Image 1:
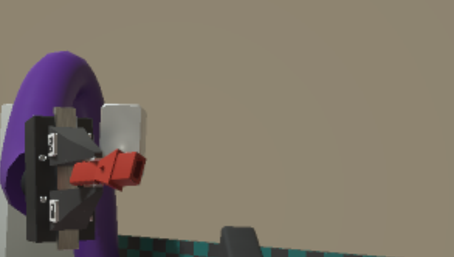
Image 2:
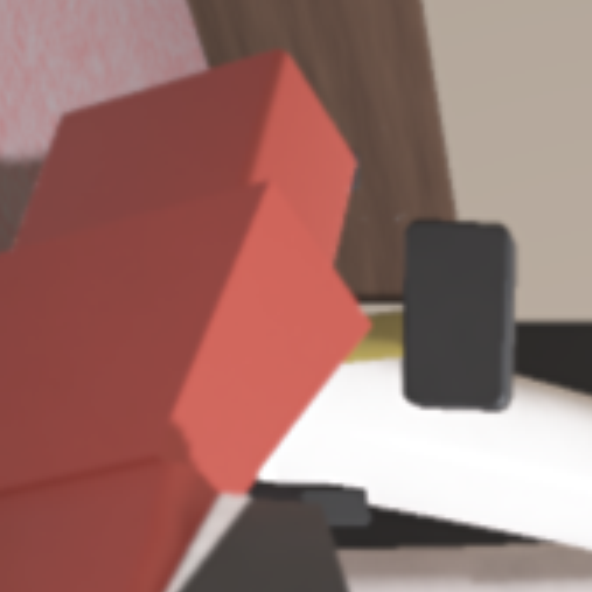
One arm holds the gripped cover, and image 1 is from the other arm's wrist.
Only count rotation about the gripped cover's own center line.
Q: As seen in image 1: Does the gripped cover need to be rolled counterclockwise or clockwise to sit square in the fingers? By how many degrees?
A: 23° counterclockwise
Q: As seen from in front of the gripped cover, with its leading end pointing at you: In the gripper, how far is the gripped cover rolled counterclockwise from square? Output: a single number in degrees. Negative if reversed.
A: -23
